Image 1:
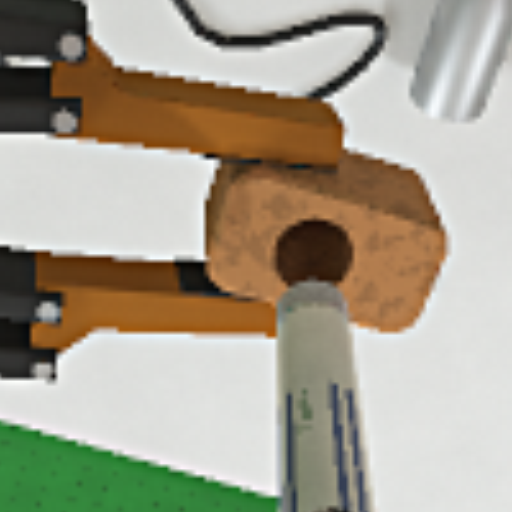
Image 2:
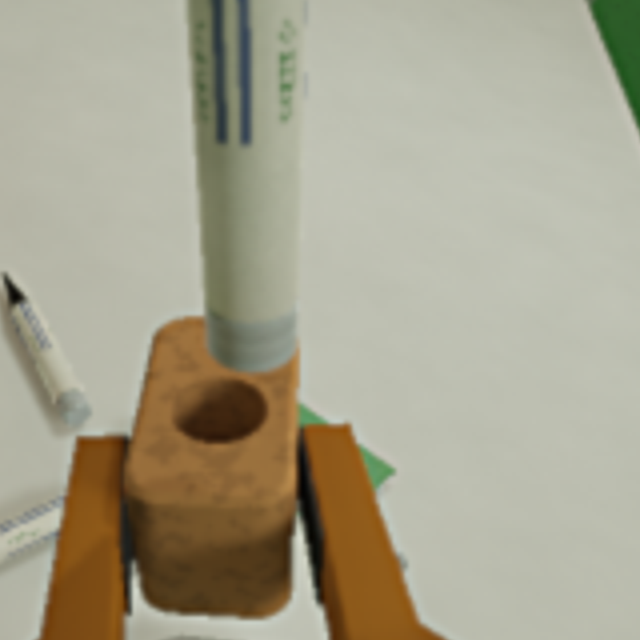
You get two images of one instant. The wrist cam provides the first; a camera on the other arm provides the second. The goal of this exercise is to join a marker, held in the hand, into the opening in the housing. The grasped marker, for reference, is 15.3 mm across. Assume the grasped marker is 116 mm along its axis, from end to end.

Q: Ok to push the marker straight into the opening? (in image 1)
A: Not yet. Swing the marker's back end 3° right, pivoting on its leading end. Move the marker 2 mm right and 6 mm toward the camera. Then slide it straight in.

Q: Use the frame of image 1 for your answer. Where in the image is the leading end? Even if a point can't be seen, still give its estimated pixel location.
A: (312, 311)

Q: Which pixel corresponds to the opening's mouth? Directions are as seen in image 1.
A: (313, 256)

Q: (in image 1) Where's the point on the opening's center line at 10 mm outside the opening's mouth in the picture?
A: (317, 276)

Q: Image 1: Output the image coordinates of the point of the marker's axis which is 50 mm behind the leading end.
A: (322, 440)

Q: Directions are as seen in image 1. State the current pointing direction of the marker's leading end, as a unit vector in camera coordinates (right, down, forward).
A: [-0.02, -0.53, 0.85]

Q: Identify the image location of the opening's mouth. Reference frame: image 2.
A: (218, 409)

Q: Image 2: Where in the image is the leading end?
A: (252, 345)

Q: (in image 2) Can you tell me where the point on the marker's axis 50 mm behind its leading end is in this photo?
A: (247, 65)

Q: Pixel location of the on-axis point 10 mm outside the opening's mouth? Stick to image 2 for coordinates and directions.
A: (216, 366)

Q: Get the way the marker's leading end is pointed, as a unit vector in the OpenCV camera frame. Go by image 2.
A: [0.08, 0.73, 0.68]

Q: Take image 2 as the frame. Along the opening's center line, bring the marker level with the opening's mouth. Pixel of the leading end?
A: (253, 408)

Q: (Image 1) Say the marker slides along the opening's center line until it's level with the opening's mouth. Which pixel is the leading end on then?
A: (306, 281)

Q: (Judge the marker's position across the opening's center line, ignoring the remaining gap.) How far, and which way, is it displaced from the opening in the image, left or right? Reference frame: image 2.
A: 6 mm right

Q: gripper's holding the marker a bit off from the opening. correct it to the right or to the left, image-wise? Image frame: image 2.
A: to the left
